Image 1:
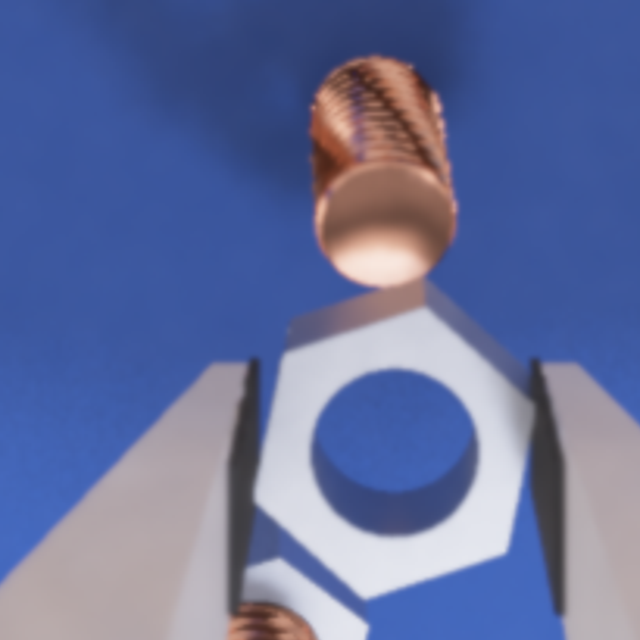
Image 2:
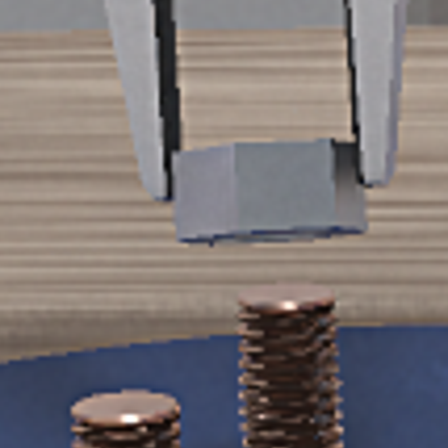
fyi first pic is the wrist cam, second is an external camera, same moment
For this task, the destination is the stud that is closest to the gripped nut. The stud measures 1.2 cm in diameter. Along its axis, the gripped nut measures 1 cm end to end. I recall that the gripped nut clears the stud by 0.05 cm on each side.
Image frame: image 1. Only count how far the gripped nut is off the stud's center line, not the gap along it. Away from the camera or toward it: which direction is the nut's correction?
Toward the camera.

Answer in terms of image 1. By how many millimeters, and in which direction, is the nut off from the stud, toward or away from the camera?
11.3 mm away from the camera

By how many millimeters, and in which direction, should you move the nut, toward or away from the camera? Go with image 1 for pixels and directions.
11.3 mm toward the camera

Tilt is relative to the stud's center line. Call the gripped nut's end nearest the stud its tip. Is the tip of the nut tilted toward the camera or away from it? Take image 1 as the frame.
away
